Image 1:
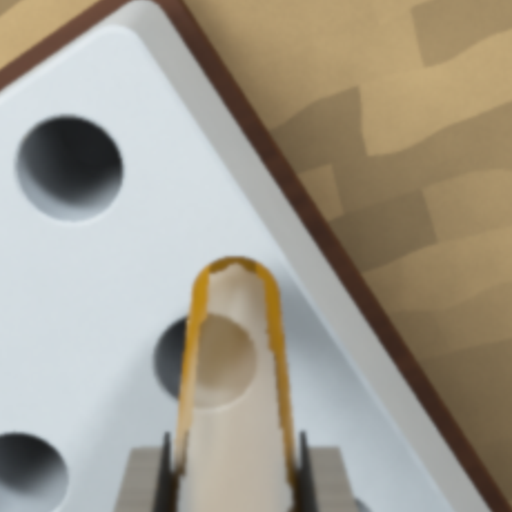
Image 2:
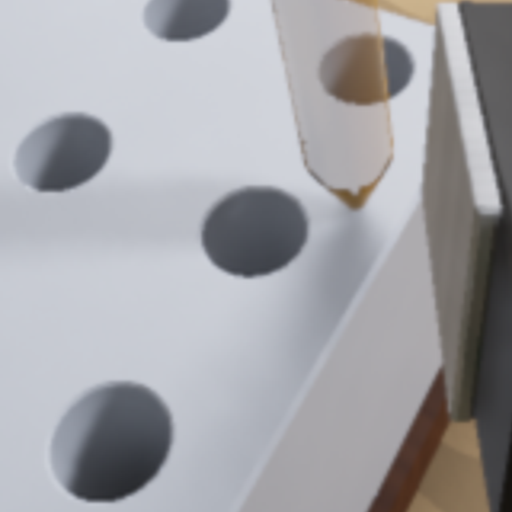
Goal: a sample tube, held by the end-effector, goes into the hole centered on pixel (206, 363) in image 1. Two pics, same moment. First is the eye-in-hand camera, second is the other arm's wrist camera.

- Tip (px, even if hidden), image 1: (235, 274)
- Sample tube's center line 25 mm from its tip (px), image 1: (235, 326)
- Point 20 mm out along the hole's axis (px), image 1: (203, 406)
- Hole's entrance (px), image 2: (253, 230)
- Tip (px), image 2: (356, 201)
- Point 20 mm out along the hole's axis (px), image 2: (236, 149)
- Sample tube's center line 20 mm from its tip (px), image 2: (343, 120)
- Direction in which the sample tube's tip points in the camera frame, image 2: [0.12, 0.70, 0.71]
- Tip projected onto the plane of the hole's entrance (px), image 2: (356, 208)
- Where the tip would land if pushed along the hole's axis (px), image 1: (235, 271)
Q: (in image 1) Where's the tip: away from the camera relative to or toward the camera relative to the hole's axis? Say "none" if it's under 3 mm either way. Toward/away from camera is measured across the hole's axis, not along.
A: Toward
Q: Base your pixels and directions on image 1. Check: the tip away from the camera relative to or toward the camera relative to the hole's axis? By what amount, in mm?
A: 16.2 mm toward
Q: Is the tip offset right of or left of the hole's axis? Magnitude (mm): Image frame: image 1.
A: 4.4 mm right
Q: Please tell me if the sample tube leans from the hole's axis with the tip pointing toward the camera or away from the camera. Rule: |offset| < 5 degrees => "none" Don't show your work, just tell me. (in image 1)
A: none
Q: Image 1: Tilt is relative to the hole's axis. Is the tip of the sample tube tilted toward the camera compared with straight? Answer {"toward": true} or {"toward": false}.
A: {"toward": true}
